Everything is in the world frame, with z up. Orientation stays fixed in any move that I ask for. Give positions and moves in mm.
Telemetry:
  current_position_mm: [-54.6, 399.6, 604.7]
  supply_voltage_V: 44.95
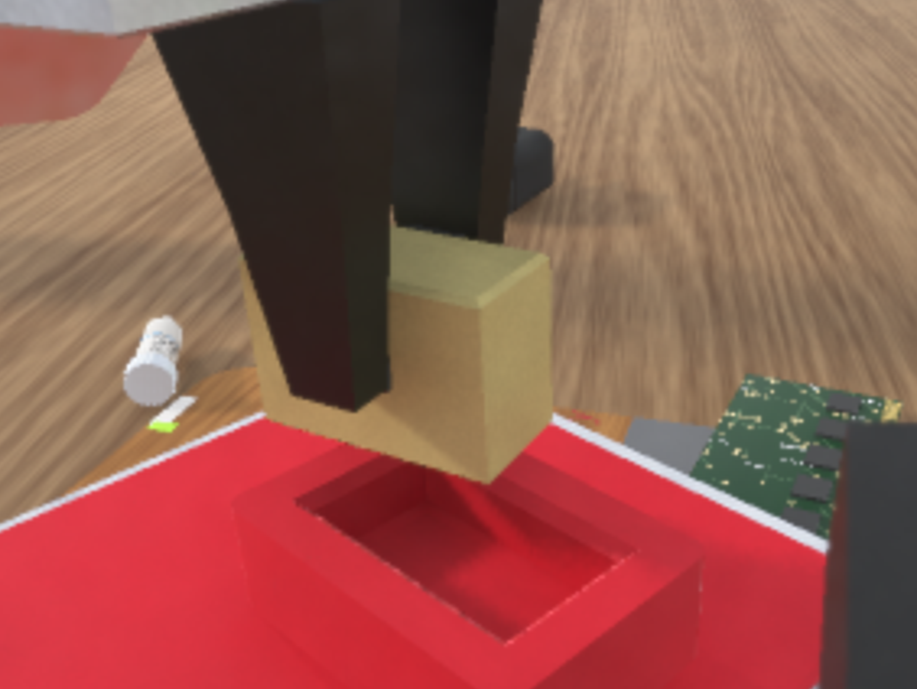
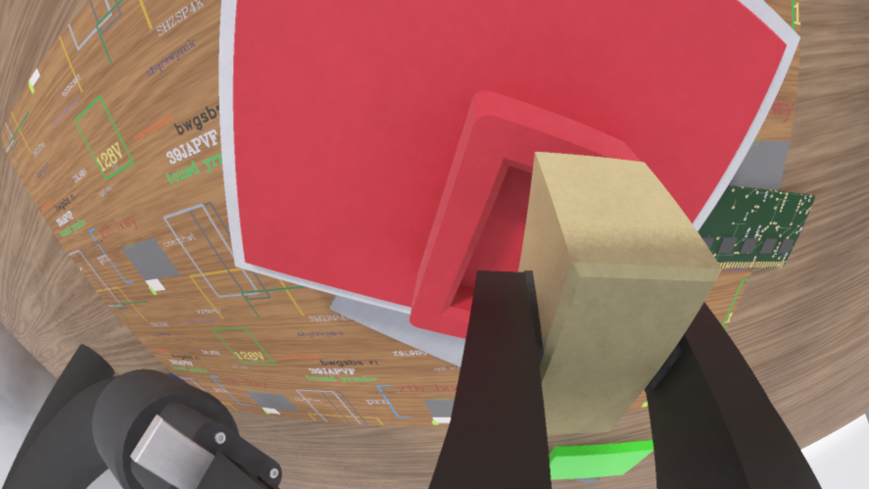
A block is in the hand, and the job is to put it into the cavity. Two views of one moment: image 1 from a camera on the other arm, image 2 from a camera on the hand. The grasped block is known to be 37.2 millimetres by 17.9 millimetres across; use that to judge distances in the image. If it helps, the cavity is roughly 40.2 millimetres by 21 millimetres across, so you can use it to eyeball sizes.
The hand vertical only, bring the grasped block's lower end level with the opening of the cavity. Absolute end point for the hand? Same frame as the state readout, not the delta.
[-54.6, 399.6, 595.4]

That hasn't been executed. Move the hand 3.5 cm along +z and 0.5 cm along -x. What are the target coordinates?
[-59.6, 399.6, 639.7]
